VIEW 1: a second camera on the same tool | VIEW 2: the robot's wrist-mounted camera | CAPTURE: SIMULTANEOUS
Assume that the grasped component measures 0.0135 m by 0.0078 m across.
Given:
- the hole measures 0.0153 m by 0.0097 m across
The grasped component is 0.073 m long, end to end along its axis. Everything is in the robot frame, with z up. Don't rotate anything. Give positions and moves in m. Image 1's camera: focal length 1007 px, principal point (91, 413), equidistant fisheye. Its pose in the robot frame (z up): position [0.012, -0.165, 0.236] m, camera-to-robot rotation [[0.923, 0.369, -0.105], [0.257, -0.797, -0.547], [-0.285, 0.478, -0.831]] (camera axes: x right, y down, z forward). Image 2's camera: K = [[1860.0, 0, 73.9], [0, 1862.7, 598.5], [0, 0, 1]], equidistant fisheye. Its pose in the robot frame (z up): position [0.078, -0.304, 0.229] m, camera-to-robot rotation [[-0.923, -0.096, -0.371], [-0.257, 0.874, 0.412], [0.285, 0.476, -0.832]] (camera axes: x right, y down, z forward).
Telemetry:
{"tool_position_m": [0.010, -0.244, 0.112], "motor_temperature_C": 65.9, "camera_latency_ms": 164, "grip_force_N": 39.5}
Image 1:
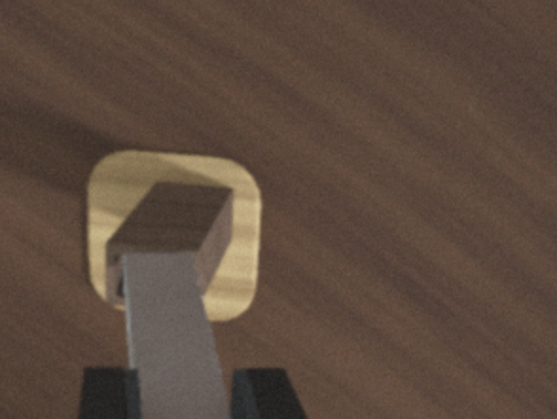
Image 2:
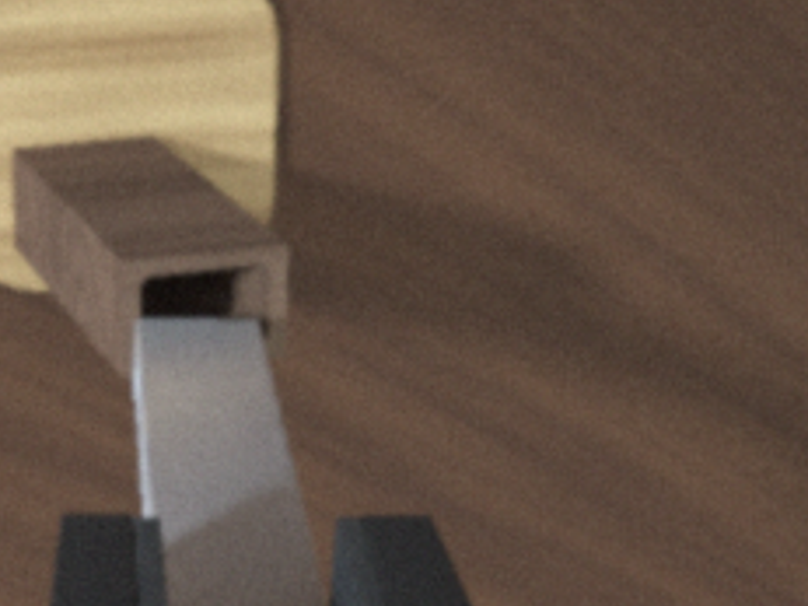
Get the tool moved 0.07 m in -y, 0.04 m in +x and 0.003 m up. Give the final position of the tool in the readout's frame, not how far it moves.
[0.050, -0.314, 0.115]

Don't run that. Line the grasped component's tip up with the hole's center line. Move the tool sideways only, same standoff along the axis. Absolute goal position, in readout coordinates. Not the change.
[0.009, -0.248, 0.112]
